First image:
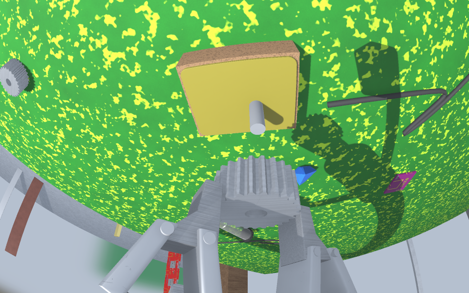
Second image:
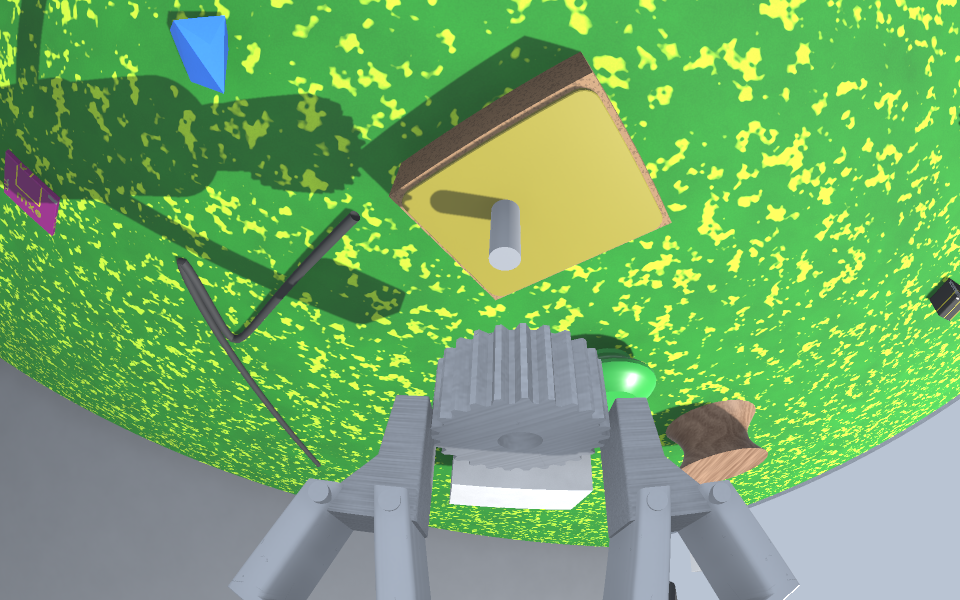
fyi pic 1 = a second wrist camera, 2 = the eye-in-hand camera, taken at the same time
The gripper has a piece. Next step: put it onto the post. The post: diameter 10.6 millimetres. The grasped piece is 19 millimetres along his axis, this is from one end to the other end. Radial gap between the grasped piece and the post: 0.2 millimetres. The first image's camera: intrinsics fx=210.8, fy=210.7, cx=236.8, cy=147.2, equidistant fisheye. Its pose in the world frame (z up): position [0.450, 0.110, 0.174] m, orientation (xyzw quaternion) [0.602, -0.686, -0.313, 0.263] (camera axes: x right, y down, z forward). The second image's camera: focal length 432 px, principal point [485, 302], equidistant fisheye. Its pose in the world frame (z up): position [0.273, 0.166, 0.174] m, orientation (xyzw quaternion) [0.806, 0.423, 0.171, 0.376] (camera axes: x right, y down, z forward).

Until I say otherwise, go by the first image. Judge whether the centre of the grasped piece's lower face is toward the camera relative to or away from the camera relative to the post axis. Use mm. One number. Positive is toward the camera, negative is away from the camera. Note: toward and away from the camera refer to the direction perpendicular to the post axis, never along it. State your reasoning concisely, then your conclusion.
The first image: leading end at [255, 181], post at [257, 129]
The second image: leading end at [519, 374], post at [504, 259]
Let g be the gap along the axis, d the offset away from the first image's camera, and s the offset to the right in the first image
s ≈ -3.2 mm
In the first image it looks 27.3 mm out along the axis: 0.69 g + 0.73 d + 0.01 s = 27.3
In the second image it looks 30.2 mm out along the axis: 0.68 g - 0.61 d + 0.4 s = 30.2
Solving: g = 43.2 mm, d = -3.4 mm
Answer: 3.4
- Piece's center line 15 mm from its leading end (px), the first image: [255, 206]
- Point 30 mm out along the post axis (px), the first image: [260, 164]
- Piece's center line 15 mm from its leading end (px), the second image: [520, 426]
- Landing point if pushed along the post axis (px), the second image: [518, 261]
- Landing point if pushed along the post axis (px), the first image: [252, 126]
